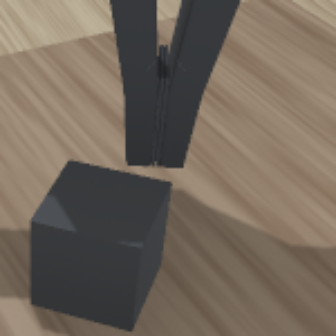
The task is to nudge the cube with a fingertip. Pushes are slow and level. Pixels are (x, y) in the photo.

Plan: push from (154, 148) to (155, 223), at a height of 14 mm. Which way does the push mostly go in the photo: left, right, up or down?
down

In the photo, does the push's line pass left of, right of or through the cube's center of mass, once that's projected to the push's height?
Right of it

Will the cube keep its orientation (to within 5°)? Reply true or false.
false
